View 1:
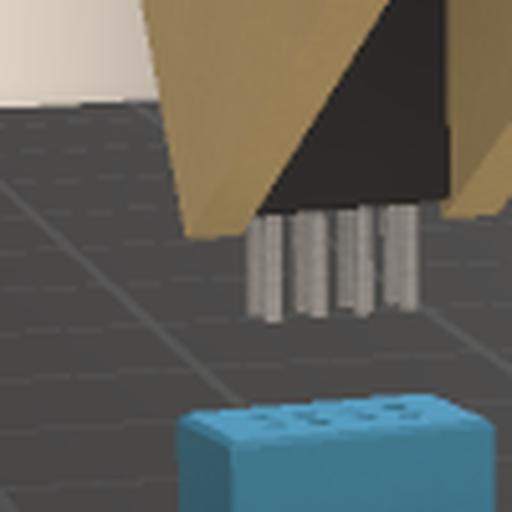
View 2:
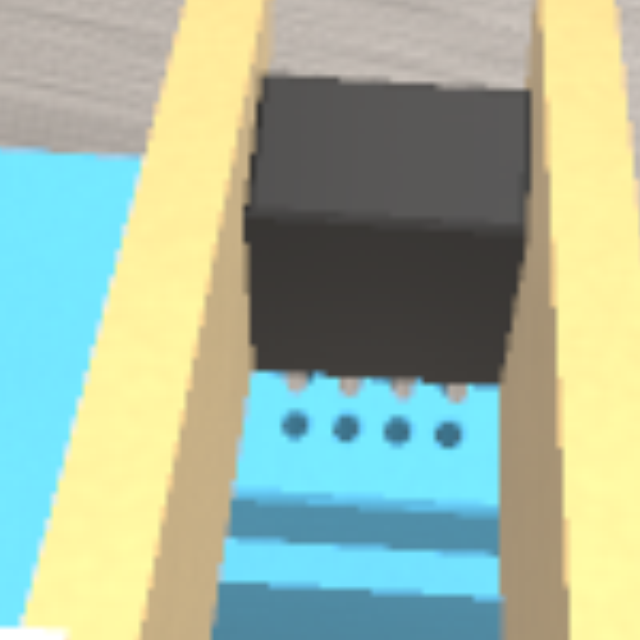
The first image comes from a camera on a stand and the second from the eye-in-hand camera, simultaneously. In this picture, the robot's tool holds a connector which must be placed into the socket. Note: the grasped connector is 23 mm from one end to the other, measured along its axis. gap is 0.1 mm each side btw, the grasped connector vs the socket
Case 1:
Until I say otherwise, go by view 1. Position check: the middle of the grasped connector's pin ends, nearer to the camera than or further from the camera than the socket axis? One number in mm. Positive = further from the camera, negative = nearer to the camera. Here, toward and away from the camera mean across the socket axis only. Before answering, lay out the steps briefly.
View 1: tip at [333, 311], socket at [333, 416]
View 2: tip at [378, 360], socket at [373, 403]
Let g be the gap along the axis, d the offset away from view 1's camera, and s the offset to the right in view 1
s ≈ 0.1 mm
In view 1 it looks 5.7 mm out along the axis: 0.98 g + 0.18 d = 5.7
In view 2 it looks 1.9 mm out along the axis: 0.32 g + 0.9 d - 0.31 s = 1.9
Solving: g = 5.8 mm, d = 0.1 mm
Final answer: +0.1

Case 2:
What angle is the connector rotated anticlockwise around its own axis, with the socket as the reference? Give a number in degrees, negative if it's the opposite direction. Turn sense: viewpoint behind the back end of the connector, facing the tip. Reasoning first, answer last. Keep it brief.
Across its tip, its midline runs from [259, 317] to [407, 304]
Matched to the socket, that would run from [259, 317] to [407, 304]
So it's rolled about 0°
Final answer: 0
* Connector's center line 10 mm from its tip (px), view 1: [330, 128]
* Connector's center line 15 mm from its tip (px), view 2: [386, 234]
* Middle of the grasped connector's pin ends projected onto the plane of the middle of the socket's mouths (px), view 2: [375, 402]
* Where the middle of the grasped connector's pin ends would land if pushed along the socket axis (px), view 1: [335, 416]
